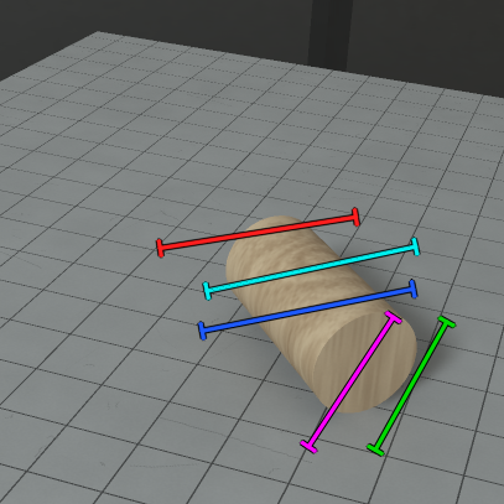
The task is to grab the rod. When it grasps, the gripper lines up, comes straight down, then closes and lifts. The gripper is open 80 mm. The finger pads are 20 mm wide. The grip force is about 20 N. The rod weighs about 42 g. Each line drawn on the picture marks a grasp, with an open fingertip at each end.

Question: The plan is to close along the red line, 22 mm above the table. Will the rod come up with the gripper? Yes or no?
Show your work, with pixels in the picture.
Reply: Open fingertips: (160, 248) and (355, 217)
Way in: clear.
Between the pads: nothing. They close 4 mm to the side of it.
Answer: No
